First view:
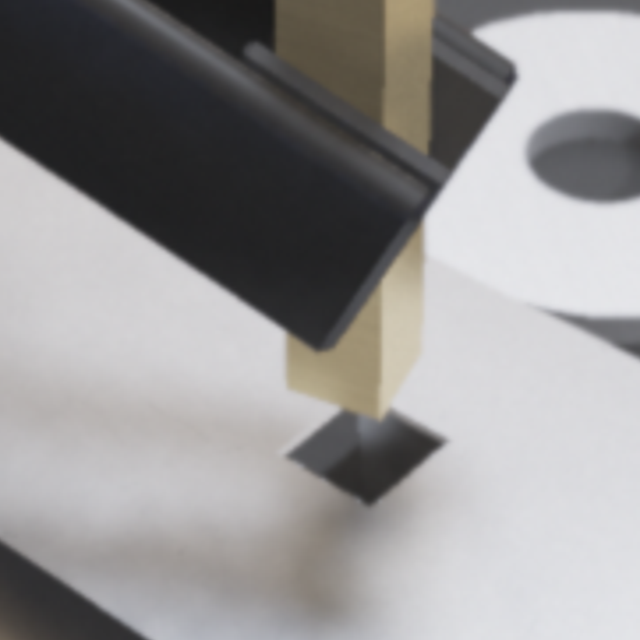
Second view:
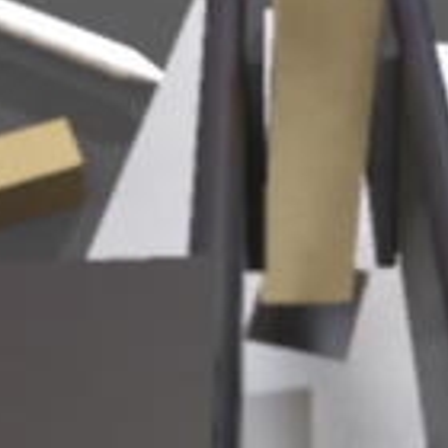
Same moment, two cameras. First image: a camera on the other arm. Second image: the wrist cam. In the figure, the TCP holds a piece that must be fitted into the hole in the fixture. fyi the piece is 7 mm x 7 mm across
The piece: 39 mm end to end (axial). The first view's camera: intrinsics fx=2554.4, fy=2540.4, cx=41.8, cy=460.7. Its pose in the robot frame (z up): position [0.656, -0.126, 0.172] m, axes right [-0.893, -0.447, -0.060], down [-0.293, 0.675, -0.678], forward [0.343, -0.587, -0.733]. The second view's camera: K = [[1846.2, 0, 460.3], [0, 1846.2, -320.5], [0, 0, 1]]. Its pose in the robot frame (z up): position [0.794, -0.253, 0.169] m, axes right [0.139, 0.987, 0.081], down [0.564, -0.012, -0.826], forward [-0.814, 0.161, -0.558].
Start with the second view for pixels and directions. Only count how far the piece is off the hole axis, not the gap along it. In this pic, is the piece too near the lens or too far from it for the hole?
Too near

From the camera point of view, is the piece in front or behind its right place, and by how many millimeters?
In front, 0.6 mm

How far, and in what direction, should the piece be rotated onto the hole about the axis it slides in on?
16 degrees clockwise

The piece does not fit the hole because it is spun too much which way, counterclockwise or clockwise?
counterclockwise

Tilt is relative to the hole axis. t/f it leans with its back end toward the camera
false

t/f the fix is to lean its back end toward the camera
true
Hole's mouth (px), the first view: x=363, y=446
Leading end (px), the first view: x=354, y=371
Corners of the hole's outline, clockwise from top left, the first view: x=282, y=452, x=358, y=392, x=445, y=440, x=370, y=503
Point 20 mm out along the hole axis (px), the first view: x=354, y=225
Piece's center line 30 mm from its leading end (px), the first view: x=354, y=21
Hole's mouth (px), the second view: x=307, y=305
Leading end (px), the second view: x=305, y=264
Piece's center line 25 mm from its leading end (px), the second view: x=322, y=46
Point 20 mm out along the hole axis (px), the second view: x=310, y=154
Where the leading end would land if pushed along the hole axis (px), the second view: x=304, y=312
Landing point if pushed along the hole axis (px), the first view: x=357, y=441
